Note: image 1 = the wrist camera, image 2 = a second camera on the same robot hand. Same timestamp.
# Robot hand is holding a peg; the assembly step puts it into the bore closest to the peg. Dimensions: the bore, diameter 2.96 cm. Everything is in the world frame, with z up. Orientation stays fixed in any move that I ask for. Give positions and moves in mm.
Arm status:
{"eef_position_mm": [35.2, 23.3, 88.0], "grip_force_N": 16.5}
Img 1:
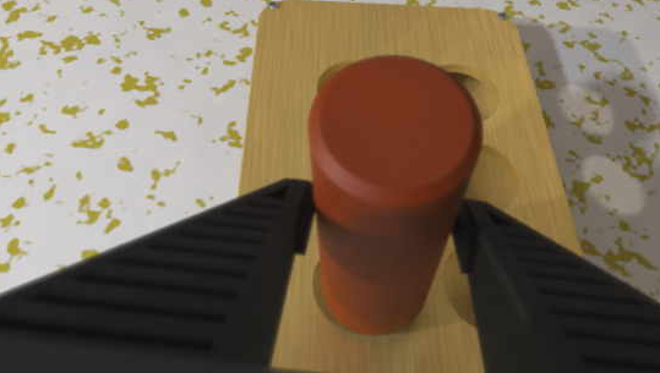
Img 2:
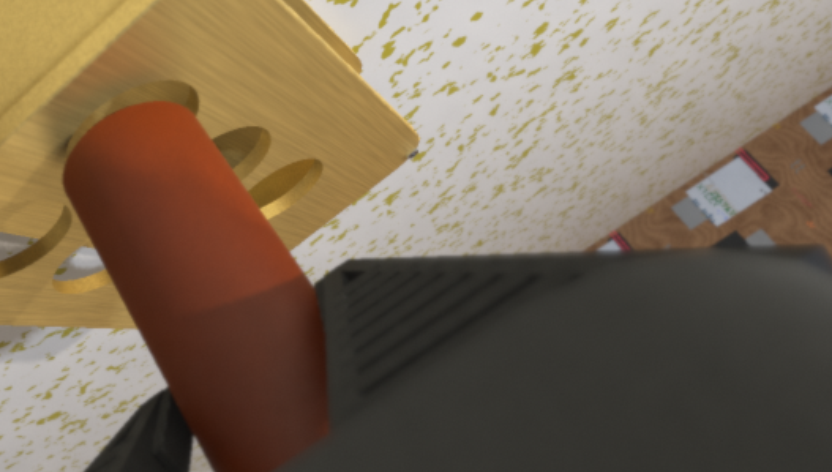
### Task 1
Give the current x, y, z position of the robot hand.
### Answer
[35.2, 23.3, 88.0]
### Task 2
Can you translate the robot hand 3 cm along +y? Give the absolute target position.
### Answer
[35.2, 53.3, 88.0]
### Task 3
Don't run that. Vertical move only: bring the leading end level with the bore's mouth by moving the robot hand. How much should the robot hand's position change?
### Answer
[0.0, 0.0, -3.8]
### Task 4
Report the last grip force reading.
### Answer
16.5 N
